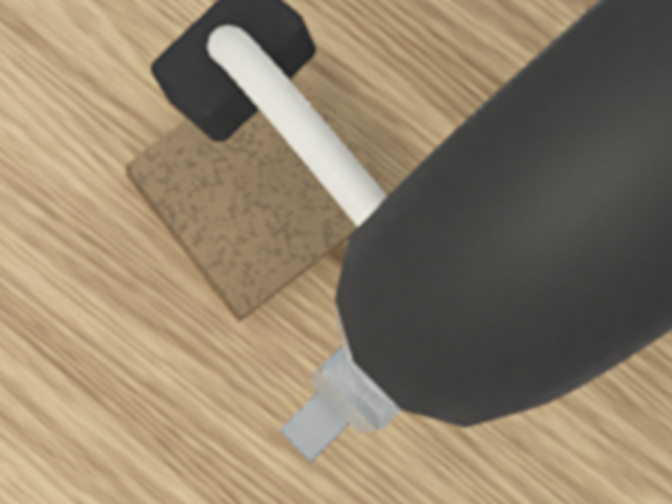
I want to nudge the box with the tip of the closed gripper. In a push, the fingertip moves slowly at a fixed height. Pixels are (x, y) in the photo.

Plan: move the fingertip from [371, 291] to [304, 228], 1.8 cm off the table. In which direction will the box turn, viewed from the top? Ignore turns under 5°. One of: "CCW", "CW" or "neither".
neither
